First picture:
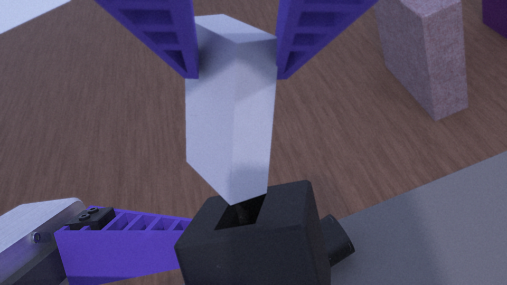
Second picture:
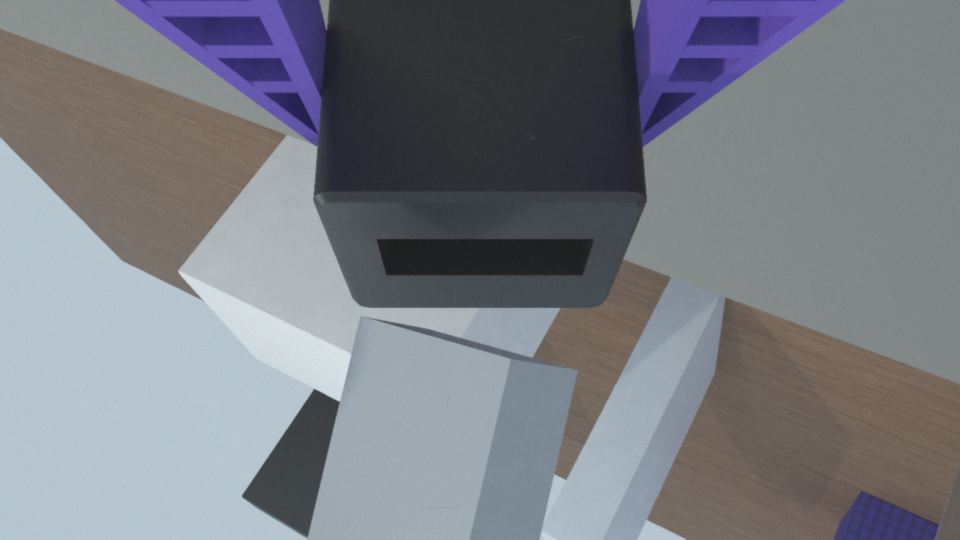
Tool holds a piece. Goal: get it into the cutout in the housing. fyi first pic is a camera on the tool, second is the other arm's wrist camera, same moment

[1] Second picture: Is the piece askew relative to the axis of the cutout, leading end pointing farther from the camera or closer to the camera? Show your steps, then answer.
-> If it were straight, the piece would be seen about 73° from end-on
It's seen about 93° from end-on
Its rear end leans 93 - 73 = 20° farther from the camera, so its leading end points closer to the camera
Answer: closer

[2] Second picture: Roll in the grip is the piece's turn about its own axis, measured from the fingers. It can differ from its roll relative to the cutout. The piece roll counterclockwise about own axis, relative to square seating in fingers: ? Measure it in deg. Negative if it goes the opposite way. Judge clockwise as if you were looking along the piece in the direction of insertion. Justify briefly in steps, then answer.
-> Across its leading end, its midline runs from [395, 322] to [545, 364]
Square in the fingers, that would run from [363, 317] to [569, 367]
So it's rolled about 32° counterclockwise
Answer: 32

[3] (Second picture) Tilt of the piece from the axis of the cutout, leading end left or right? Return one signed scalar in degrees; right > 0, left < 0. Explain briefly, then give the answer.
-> Leading end at [463, 341]
20 mm back along its center line: [431, 481]
If it were straight, that would be at [462, 487]
The difference has a component of 32.8 px left
At about 7.35 px/mm, that's 32.8 / 7.35 = 4.5 mm
Its rear end leans asin(4.5 / 20) = 13° that way, so its leading end points right
Answer: 13

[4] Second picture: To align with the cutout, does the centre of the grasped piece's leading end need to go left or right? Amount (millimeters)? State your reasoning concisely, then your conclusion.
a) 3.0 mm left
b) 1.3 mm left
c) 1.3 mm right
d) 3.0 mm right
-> Leading end at [463, 341], cutout at [484, 258]
Gap along the axis ≈ 13.8 mm
Pushed straight in, it lands at [464, 251]
Its miss has a component of 20.4 px left
Scale that way ≈ 6.75 px/mm
Offset = 20.4 / 6.75 = 3.0 mm
Answer: d

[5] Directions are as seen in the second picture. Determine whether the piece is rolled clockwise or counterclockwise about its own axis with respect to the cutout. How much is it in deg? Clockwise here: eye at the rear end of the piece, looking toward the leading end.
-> counterclockwise, 42°

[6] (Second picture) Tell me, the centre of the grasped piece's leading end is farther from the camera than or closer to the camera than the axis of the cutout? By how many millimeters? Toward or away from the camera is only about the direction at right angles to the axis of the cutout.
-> closer, 2.5 mm

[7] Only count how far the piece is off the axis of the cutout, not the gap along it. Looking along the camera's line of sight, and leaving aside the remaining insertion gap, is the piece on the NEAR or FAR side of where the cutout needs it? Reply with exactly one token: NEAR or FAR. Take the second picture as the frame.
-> NEAR
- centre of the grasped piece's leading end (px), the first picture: [224, 176]
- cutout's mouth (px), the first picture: [242, 208]
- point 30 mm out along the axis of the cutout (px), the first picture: [221, 127]
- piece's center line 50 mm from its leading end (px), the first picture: [229, 31]
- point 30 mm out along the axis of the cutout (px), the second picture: [485, 461]
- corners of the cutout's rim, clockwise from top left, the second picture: [376, 238], [594, 239], [582, 275], [386, 275]
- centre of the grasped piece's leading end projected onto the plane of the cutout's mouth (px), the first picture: [234, 213]

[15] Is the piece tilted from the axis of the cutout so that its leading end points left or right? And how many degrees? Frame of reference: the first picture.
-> left, 14°
